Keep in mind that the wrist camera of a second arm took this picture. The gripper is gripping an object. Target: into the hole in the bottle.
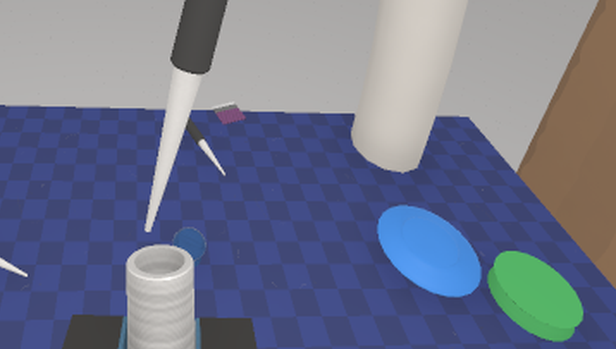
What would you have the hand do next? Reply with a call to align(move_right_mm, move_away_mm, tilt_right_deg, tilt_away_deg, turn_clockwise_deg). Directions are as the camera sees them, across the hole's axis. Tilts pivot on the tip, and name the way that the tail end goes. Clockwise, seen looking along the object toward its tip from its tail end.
align(3.0, 4.0, -15, 11, 0)
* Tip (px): (147, 230)
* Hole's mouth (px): (159, 260)
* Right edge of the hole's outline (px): (185, 259)
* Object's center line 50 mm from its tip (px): (194, 44)
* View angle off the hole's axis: 64 degrees
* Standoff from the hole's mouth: 9 mm
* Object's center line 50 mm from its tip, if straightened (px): (144, 33)
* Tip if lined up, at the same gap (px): (159, 222)
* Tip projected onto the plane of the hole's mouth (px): (148, 269)
